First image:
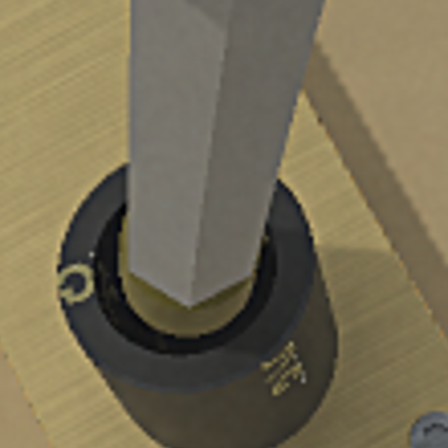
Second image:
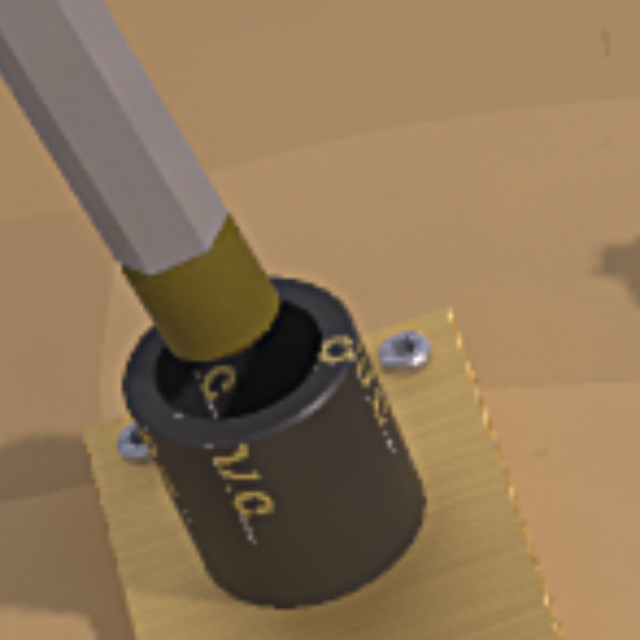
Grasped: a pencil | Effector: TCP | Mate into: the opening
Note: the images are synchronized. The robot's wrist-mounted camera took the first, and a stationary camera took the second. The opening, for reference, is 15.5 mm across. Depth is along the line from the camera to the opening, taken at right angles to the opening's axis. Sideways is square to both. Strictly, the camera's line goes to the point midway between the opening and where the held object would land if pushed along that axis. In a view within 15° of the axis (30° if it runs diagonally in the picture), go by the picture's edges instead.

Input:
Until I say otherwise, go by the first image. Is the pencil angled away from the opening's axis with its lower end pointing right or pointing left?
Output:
left

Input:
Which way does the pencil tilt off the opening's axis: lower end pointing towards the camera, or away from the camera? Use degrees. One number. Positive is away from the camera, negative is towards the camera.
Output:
9

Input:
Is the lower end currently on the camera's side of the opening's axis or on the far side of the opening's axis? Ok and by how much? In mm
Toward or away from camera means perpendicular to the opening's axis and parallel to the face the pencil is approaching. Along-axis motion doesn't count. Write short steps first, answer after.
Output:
The first image: lower end at (187, 272), opening at (184, 264)
The second image: lower end at (228, 329), opening at (238, 357)
Let g be the gap along the axis, d the offset away from the first image's camera, and s the offset to the right in the first image
s ≈ 0.0 mm
In the first image it looks -0.7 mm out along the axis: 0.36 g + 0.93 d = -0.7
In the second image it looks 2.8 mm out along the axis: 0.73 g - 0.67 d + 0.1 s = 2.8
Solving: g = 2.3 mm, d = -1.7 mm
Answer: camera's side, 1.7 mm
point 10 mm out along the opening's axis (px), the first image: (164, 222)
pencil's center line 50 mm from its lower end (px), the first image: (213, 70)
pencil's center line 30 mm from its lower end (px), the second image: (78, 81)
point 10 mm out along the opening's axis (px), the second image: (205, 284)
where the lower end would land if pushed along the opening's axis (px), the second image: (236, 346)
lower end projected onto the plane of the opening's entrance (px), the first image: (191, 281)
